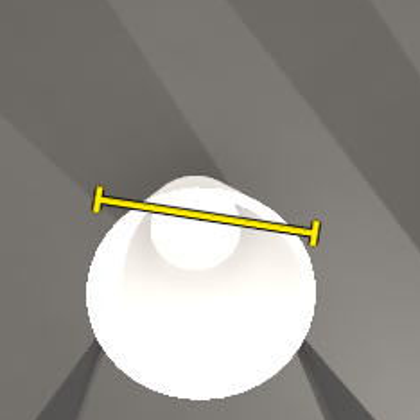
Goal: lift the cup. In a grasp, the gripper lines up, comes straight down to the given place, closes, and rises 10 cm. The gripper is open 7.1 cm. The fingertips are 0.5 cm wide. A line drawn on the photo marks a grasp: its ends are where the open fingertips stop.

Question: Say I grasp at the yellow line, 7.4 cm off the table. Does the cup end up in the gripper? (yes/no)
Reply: no
